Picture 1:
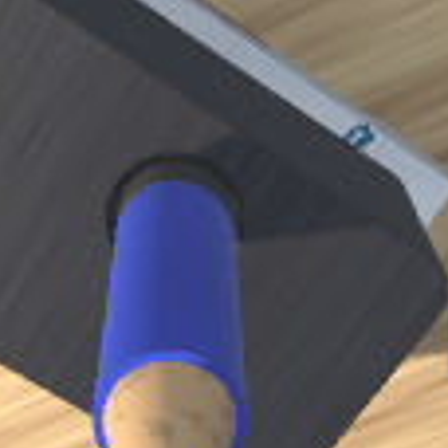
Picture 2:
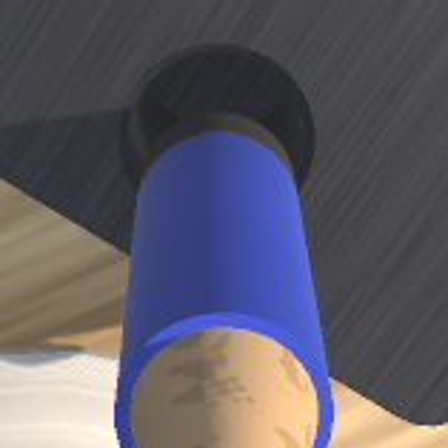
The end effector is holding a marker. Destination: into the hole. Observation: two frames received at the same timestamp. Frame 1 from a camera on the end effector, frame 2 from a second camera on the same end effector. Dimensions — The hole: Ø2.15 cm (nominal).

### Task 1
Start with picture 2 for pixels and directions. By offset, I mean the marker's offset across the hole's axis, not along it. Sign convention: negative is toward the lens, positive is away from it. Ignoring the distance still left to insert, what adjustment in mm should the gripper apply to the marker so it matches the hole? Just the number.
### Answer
-3.6
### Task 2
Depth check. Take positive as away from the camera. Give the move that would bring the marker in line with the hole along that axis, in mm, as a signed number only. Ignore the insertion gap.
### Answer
-3.6
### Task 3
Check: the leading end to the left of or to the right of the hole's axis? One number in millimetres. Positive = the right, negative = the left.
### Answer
0.1
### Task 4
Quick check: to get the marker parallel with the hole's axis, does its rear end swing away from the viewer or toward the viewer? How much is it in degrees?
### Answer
Away, 0.8 deg
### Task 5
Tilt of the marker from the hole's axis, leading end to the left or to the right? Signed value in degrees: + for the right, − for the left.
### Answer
-0.8
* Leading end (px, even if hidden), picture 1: (175, 214)
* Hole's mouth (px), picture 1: (175, 220)
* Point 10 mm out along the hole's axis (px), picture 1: (175, 241)
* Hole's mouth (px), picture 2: (216, 140)
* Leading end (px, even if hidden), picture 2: (216, 185)
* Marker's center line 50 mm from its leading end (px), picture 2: (221, 330)
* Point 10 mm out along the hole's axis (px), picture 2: (216, 162)
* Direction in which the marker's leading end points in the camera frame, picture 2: [-0.01, -0.35, 0.94]
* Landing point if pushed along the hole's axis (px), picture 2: (217, 168)
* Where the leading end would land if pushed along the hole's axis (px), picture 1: (175, 200)
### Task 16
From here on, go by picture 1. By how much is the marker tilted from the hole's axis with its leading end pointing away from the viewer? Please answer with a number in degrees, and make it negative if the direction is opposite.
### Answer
-0.8
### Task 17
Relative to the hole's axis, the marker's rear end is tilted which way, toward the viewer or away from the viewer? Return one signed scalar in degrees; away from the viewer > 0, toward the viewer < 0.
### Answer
0.8
